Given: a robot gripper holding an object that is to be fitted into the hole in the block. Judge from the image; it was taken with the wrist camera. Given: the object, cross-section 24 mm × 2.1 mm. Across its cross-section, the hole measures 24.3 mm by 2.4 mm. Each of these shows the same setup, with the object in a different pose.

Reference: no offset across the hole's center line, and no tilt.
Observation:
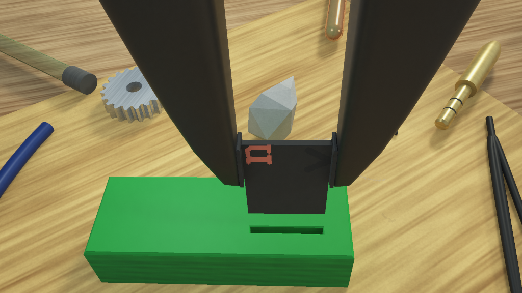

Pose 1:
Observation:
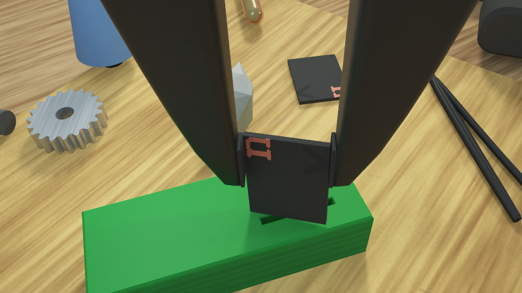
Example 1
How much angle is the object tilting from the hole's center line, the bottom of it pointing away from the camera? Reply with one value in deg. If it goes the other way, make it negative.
-6
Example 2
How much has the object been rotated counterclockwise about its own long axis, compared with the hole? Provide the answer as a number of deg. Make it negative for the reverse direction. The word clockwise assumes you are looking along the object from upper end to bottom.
-32
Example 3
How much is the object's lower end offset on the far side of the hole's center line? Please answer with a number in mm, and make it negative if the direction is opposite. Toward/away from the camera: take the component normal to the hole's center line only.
-2.6
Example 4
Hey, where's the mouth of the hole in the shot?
[298, 210]
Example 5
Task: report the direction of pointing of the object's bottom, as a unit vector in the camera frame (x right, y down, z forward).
[0.06, 0.74, 0.67]

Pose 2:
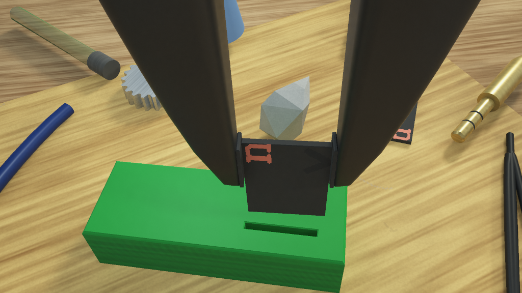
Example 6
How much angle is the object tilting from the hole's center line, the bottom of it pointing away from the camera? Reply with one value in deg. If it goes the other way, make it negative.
0
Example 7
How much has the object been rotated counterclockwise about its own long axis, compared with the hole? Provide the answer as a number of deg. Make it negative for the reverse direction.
3
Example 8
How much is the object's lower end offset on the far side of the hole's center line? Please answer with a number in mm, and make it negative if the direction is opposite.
0.0
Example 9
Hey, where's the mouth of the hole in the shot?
[280, 229]
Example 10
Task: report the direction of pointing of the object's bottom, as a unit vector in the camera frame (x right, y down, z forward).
[0.05, 0.67, 0.74]

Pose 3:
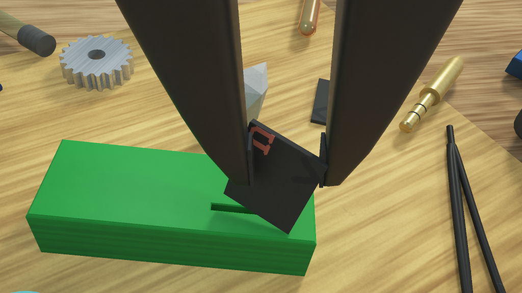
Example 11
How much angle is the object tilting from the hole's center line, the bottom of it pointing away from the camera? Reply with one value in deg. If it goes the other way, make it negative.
-3
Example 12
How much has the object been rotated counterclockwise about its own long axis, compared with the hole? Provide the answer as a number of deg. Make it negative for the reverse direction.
-26
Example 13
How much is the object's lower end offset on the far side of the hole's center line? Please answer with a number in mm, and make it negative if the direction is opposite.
-1.8
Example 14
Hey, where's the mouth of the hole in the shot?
[249, 210]
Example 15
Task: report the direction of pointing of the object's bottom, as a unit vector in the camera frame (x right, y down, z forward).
[-0.27, 0.68, 0.68]

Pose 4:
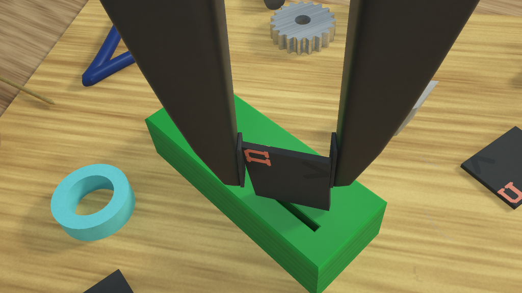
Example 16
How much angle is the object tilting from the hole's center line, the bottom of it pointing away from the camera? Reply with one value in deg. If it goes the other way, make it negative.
10
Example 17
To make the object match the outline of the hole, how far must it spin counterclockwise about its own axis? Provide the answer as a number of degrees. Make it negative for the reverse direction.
-29
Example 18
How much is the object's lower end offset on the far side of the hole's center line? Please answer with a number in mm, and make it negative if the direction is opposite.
1.4
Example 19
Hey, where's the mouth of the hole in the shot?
[288, 205]
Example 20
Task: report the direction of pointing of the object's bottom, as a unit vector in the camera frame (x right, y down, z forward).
[0.13, 0.49, 0.86]

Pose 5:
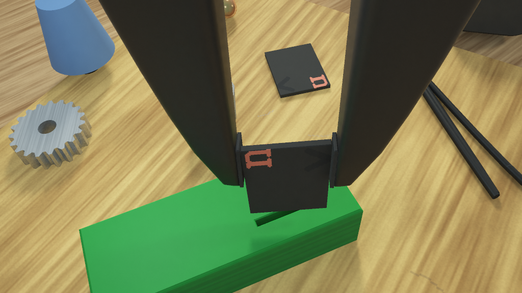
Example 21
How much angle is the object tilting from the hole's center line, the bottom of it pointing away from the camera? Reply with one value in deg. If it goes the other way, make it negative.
0
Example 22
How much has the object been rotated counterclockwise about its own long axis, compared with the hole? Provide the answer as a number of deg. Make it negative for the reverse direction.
-20
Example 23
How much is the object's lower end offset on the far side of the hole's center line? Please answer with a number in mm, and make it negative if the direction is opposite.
-2.5
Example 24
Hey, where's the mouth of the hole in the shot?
[290, 209]
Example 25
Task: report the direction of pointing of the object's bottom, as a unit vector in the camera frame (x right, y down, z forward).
[0.07, 0.62, 0.78]

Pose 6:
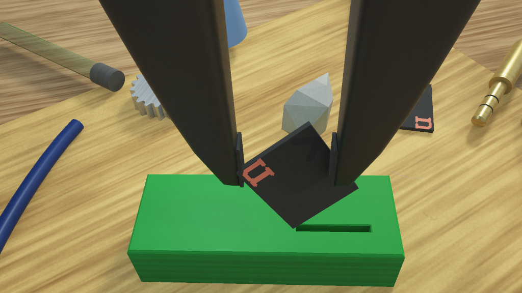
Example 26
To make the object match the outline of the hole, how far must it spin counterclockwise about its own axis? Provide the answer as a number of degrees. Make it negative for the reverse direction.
-19
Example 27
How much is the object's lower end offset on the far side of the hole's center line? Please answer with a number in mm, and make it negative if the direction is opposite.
0.1
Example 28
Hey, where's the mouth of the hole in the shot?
[333, 228]
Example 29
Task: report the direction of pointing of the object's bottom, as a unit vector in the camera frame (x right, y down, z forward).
[0.53, 0.57, 0.63]

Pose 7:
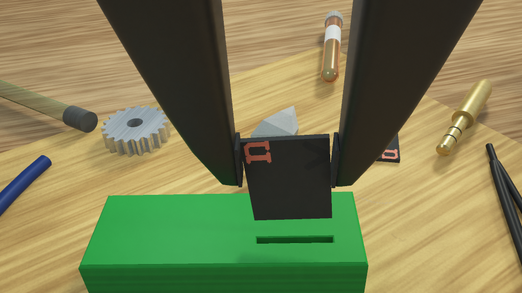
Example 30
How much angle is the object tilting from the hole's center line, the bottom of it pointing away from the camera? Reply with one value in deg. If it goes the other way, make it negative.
4
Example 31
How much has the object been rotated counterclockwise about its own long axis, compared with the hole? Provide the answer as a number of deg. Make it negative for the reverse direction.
-3
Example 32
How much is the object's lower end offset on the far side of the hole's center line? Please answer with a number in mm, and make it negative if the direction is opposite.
2.5
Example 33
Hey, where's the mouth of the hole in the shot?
[294, 239]
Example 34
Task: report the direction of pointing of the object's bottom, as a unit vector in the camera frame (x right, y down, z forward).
[0.12, 0.76, 0.64]
